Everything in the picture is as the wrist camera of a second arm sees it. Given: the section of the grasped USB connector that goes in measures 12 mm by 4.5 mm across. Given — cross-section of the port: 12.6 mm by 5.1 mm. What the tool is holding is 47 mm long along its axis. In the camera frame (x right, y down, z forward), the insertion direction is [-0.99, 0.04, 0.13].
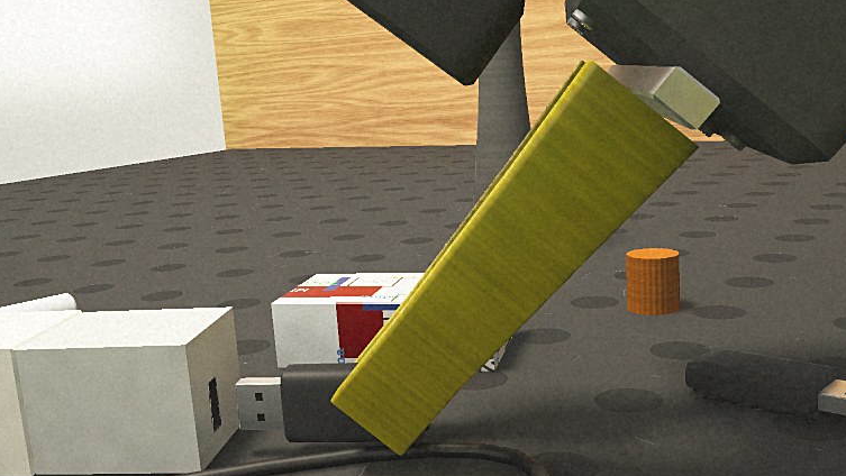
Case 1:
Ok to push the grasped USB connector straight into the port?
Yes. It's lined up and straight, so guide it straight in.
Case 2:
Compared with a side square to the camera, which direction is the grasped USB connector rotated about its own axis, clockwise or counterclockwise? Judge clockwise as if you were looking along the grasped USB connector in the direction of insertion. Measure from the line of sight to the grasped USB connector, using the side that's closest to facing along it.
counterclockwise
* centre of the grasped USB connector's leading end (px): (240, 404)
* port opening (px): (214, 404)
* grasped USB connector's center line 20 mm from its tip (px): (319, 402)
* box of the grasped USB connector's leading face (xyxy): [234, 377, 245, 430]
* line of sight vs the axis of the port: 69 deg
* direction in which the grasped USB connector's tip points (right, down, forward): [-0.99, 0.04, 0.13]
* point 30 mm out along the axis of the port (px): (333, 401)
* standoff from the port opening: 6.6 mm
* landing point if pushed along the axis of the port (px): (214, 404)
